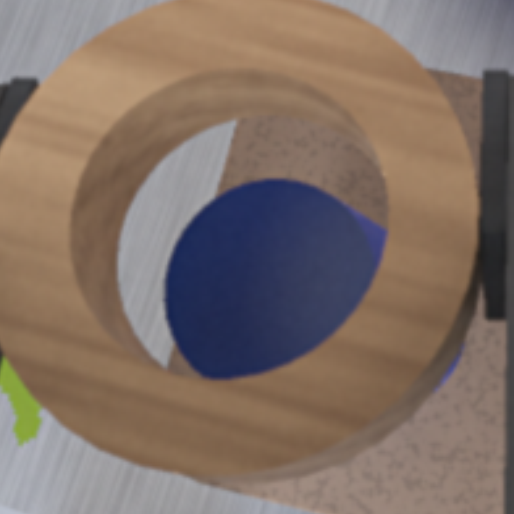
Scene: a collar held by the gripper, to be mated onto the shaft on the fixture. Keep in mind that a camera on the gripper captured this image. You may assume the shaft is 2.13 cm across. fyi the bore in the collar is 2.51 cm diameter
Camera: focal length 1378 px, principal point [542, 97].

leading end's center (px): [261, 252]
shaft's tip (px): [268, 286]
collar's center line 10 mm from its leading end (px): [237, 226]
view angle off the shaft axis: 19°
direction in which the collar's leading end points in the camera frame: [0.00, 0.31, 0.95]
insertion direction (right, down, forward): [0.12, 0.24, 0.96]
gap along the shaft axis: 13.6 mm
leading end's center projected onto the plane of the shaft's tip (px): [305, 270]
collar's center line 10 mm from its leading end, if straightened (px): [222, 236]
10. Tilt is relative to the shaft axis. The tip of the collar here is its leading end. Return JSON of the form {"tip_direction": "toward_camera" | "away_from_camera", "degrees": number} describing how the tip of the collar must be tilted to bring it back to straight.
{"tip_direction": "toward_camera", "degrees": 5}
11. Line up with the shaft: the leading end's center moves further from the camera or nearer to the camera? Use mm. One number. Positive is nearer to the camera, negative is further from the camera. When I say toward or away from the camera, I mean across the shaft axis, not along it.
-2.8
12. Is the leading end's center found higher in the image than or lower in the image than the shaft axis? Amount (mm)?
higher, 2.6 mm
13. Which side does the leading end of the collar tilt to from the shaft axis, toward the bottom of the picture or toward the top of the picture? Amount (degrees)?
down, 6°
